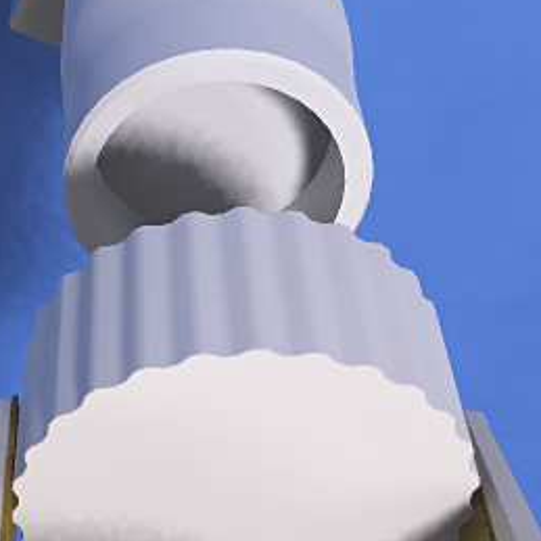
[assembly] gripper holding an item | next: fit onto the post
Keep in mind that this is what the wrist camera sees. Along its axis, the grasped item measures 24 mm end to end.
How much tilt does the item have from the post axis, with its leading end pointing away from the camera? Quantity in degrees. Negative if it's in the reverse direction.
0.1
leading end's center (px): (230, 375)
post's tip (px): (216, 194)
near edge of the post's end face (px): (204, 60)
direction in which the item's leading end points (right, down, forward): [0.00, -0.75, 0.66]
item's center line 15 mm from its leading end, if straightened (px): (237, 460)
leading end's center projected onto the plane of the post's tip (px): (213, 194)
